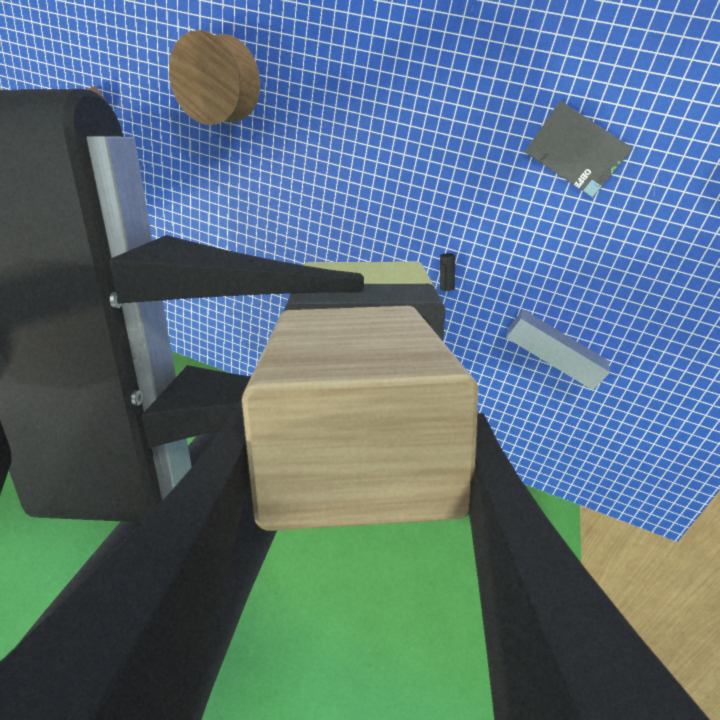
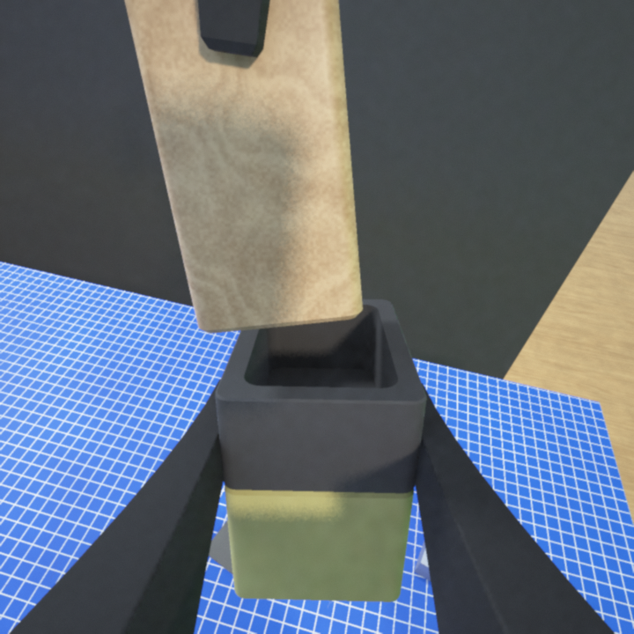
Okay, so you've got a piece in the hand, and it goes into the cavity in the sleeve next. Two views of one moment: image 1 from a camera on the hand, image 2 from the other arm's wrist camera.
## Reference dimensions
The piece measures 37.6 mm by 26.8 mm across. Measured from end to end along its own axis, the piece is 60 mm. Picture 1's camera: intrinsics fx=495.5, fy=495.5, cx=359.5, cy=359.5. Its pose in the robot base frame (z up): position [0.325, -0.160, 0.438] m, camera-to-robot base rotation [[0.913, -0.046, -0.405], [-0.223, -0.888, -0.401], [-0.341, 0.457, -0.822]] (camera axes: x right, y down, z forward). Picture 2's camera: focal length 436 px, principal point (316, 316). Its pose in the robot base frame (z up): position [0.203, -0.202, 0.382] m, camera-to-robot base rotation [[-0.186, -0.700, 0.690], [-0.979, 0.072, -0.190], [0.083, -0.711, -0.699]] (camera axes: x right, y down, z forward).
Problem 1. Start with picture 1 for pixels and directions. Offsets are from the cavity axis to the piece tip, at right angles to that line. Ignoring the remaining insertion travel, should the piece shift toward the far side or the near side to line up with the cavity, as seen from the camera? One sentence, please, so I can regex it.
It should shift toward the far side.
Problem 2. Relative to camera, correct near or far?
Far
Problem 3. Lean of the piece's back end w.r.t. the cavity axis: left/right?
right
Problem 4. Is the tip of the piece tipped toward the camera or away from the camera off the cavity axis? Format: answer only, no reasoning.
away
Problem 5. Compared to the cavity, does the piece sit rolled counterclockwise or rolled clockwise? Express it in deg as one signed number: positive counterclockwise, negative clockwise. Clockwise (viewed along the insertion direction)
1
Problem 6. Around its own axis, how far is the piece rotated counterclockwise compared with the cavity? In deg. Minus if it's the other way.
1
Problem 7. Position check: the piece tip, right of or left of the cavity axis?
left
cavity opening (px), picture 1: (364, 359)
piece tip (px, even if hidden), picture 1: (349, 354)
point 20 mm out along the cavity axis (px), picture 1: (366, 390)
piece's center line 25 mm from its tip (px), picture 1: (353, 385)
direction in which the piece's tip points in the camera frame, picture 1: [-0.06, -0.29, 0.95]
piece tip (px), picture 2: (287, 292)
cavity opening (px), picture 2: (321, 337)
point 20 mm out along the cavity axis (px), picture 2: (323, 247)
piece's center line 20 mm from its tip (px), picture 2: (272, 187)
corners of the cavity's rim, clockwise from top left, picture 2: (267, 302), (376, 304), (400, 388), (240, 385)
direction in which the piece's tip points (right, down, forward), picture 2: [0.11, 0.93, 0.35]
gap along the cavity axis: 12.0 mm
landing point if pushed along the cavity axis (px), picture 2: (288, 346)
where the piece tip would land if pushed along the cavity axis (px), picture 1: (350, 338)
